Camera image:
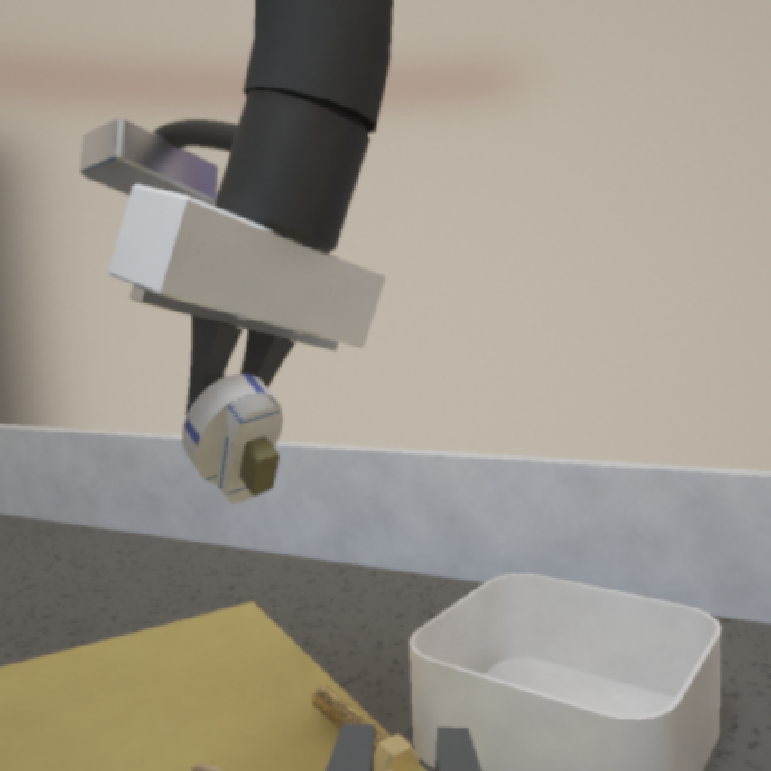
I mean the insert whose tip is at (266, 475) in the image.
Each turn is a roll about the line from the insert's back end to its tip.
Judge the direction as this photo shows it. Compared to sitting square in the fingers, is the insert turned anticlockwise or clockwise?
anticlockwise
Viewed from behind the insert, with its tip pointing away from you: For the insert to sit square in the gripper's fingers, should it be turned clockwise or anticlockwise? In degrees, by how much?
anticlockwise, 26 deg
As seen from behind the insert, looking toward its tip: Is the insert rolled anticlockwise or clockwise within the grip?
clockwise
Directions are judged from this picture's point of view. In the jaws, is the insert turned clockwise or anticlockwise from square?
anticlockwise
